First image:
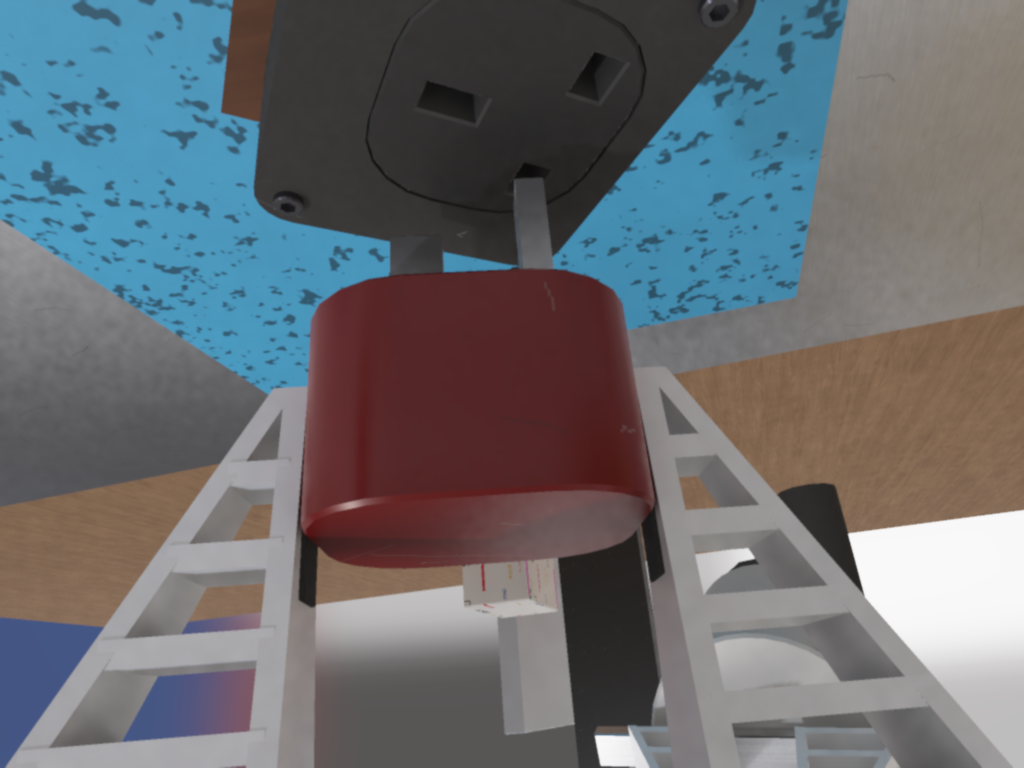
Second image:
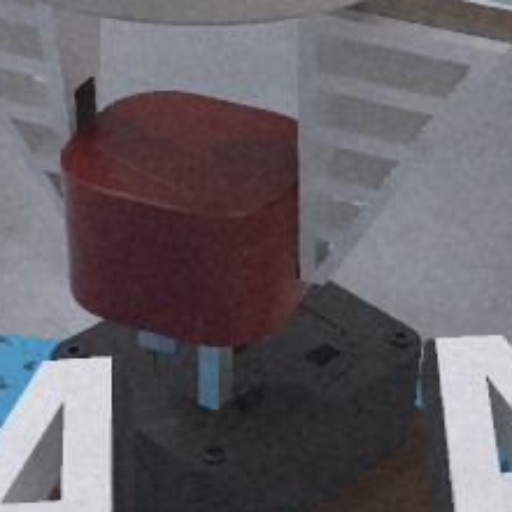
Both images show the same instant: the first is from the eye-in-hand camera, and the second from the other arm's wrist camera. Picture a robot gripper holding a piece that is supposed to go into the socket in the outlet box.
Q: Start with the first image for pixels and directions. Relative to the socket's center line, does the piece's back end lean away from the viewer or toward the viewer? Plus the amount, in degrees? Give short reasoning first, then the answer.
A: Tip at (464, 239)
30 mm back along its center line: (474, 414)
If it were straight, that would be at (474, 414)
The difference has a component of 0.0 px toward the viewer
At about 2.72 px/mm, that's 0.0 / 2.72 = 0.0 mm
Its back end leans asin(0.0 / 30) = 0° that way
Final answer: 0°

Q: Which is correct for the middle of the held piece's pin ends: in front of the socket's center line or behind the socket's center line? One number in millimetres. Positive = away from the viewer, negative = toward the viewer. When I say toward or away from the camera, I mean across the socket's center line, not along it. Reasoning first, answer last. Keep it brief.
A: The first image: tip at (464, 239), socket at (501, 118)
The second image: tip at (195, 355), socket at (254, 355)
Let g be the gap along the axis, d the offset away from the first image's camera, and s the offset to the right in the first image
s ≈ -6.9 mm
In the first image it looks 17.2 mm out along the axis: 0.71 g + 0.71 d + 0.03 s = 17.2
In the second image it looks -0.3 mm out along the axis: 0.79 g - 0.58 d - 0.21 s = -0.3
Solving: g = 9.1 mm, d = 15.4 mm
Final answer: 15.4

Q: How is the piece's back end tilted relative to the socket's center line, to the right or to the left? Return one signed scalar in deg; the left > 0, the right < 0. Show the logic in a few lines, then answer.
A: Tip at (464, 239)
30 mm back along its center line: (474, 414)
If it were straight, that would be at (474, 414)
The difference has a component of 0.0 px to the right
At about 7.11 px/mm, that's 0.0 / 7.11 = 0.0 mm
Its back end leans asin(0.0 / 30) = 0° that way
Final answer: 0

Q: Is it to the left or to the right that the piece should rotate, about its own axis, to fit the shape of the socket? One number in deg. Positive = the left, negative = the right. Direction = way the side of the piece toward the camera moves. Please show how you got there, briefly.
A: Across its tip, its midline runs from (391, 242) to (536, 235)
Matched to the socket, that would run from (393, 224) to (529, 252)
So it's rolled about 23° to the left
Final answer: -23

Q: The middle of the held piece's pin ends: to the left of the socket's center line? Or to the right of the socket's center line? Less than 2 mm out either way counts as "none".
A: left
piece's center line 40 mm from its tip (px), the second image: (193, 182)
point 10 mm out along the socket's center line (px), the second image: (255, 316)
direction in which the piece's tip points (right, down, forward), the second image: [-0.06, 0.79, 0.62]
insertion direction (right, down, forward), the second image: [-0.06, 0.79, 0.62]
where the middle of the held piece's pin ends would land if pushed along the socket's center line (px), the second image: (195, 390)
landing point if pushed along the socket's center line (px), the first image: (461, 193)
